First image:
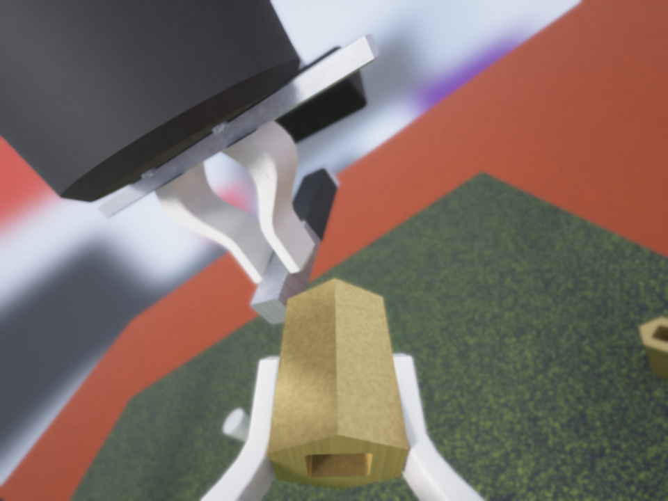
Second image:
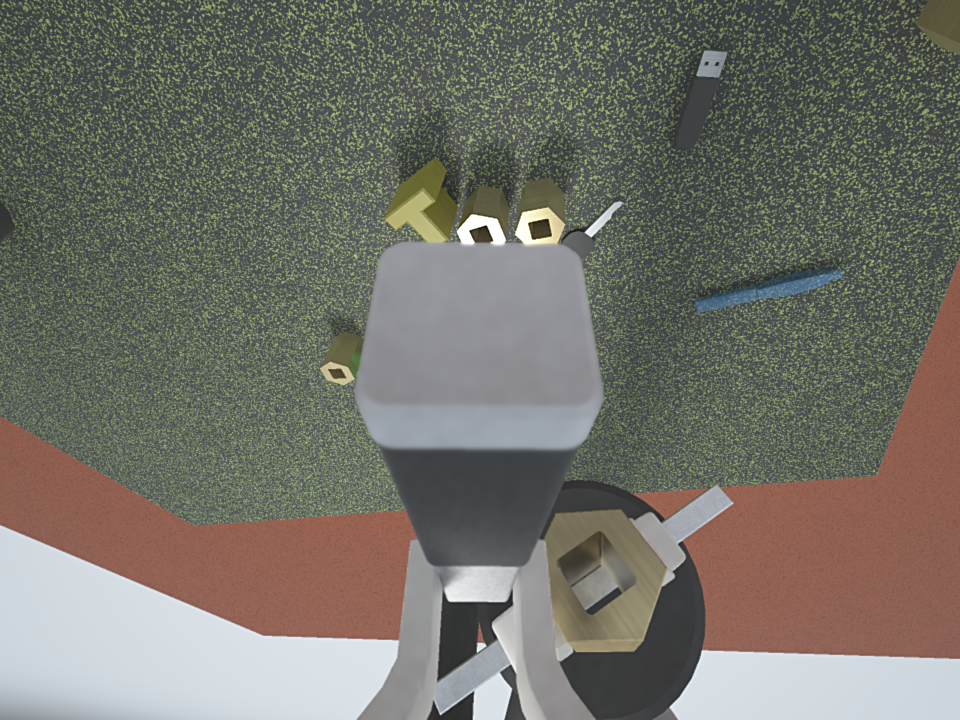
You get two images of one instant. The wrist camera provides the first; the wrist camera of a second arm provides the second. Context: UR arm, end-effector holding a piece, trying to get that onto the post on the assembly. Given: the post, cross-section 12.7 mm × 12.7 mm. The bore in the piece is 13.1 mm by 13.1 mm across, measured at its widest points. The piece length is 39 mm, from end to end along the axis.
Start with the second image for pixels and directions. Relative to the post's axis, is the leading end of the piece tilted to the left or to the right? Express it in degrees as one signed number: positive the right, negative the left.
-12.7
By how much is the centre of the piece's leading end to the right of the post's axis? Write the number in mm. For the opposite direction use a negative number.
+26.3
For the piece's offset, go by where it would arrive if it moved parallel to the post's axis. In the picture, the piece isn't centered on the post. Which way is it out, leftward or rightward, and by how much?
Rightward, 26.3 mm
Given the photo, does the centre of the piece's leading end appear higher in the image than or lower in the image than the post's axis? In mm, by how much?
Higher, 0.4 mm
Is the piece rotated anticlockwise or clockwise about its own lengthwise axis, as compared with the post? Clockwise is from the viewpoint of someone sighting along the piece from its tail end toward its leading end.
Clockwise
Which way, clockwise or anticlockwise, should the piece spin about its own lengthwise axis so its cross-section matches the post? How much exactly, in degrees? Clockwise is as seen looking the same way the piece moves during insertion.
Anticlockwise, 30.1 degrees
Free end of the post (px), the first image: (273, 312)
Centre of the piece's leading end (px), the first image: (335, 314)
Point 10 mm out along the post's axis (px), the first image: (264, 338)
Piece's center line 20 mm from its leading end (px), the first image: (336, 378)
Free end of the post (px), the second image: (477, 568)
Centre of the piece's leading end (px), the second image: (595, 571)
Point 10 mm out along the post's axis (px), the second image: (477, 576)
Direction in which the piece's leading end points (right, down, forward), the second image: [-0.21, -0.56, -0.80]
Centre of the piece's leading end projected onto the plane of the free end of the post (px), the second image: (601, 566)
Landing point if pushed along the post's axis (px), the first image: (338, 299)
